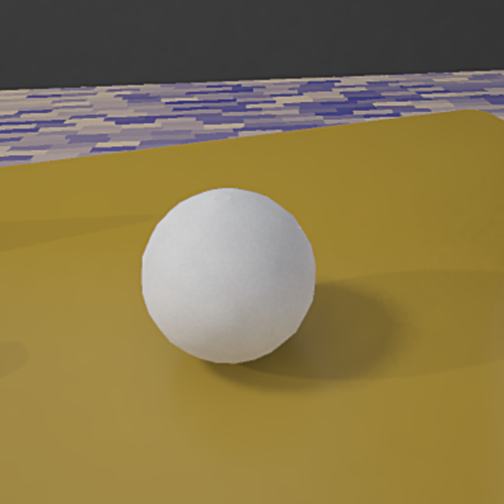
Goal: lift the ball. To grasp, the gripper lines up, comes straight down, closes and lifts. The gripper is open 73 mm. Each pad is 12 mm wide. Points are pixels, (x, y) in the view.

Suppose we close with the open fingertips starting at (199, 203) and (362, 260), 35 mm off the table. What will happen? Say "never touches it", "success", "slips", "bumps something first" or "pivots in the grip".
slips
